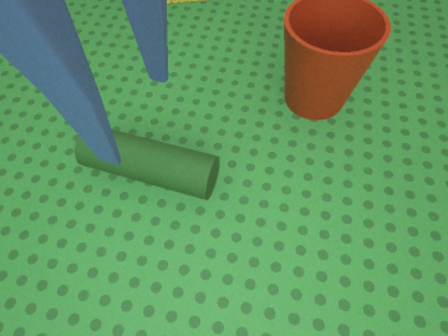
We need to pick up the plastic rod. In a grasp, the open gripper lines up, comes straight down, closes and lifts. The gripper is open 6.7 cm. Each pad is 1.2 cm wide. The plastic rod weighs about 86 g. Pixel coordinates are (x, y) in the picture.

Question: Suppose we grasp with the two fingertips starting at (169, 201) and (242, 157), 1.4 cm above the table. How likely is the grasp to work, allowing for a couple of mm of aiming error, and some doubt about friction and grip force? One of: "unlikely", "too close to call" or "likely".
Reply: too close to call
